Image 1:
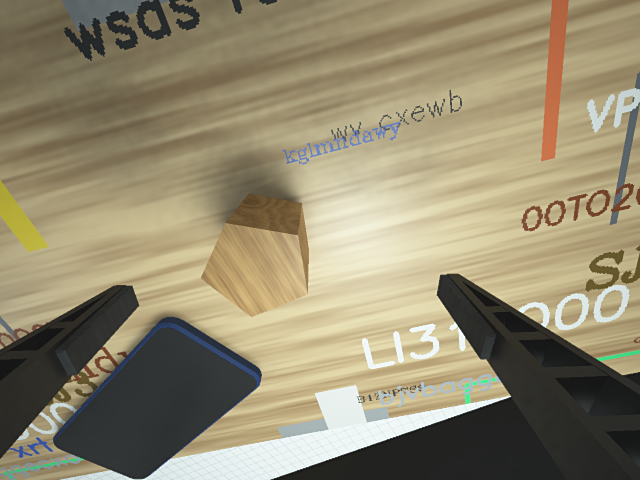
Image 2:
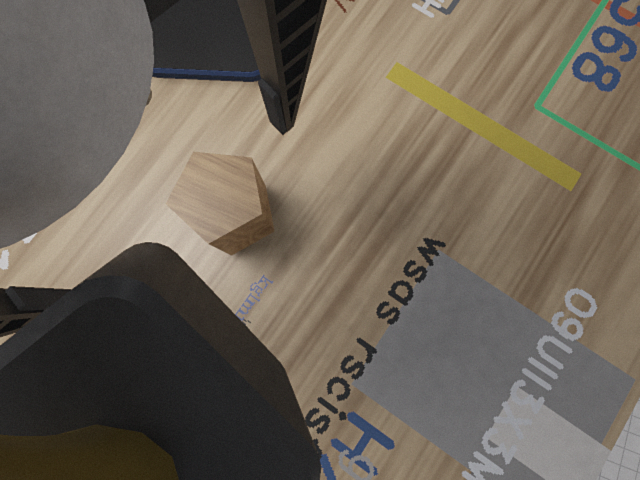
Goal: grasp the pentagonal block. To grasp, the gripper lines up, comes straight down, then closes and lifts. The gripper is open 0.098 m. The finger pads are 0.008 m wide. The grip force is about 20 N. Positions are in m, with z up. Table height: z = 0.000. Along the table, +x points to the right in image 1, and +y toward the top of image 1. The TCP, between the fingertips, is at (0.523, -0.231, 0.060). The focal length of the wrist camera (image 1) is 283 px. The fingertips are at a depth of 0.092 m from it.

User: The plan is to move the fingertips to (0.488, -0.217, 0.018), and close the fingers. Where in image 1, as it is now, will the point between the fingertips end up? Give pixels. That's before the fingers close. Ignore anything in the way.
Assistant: (212, 209)

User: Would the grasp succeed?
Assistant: No.

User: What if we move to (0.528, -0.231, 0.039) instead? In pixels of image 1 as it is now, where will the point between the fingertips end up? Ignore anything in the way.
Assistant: (303, 260)
